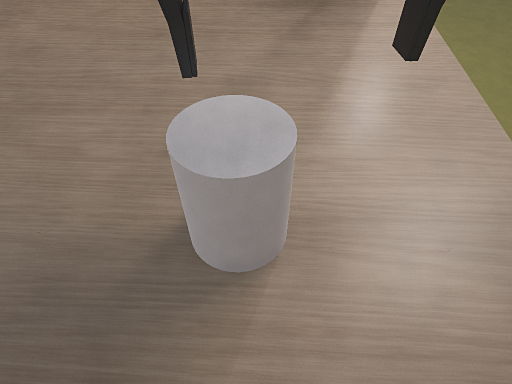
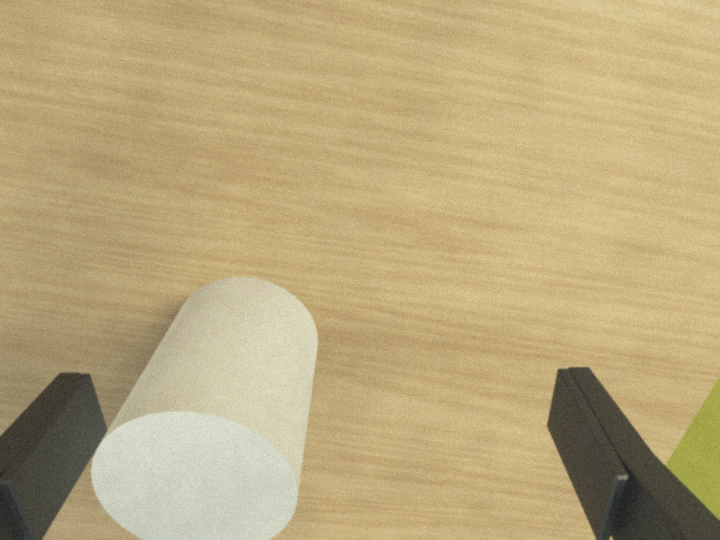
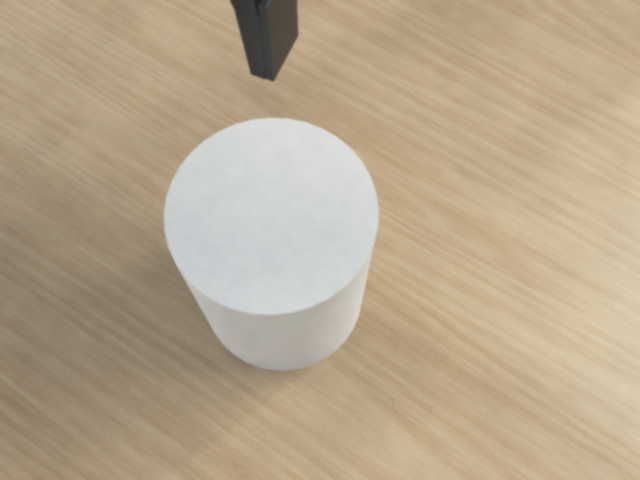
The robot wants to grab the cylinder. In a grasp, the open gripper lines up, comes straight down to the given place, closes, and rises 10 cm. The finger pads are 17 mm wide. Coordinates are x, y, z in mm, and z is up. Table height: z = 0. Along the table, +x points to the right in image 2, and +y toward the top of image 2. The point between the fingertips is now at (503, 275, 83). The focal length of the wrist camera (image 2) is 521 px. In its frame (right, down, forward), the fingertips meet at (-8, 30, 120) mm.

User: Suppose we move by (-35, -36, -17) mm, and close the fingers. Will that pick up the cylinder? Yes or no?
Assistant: Yes

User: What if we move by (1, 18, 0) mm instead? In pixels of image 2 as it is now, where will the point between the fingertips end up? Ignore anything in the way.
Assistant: (324, 332)

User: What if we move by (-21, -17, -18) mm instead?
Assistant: (255, 403)
